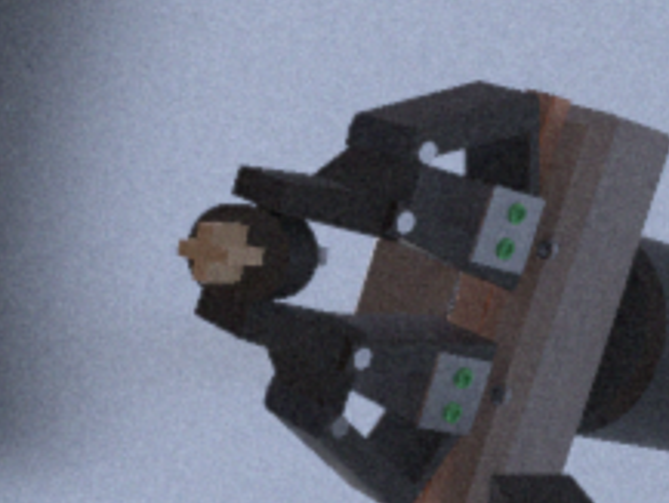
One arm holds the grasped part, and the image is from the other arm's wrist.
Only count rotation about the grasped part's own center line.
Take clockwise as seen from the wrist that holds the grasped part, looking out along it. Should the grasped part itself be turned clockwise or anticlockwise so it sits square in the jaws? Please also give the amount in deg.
9° anticlockwise
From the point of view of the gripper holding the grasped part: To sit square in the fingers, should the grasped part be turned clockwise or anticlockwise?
anticlockwise
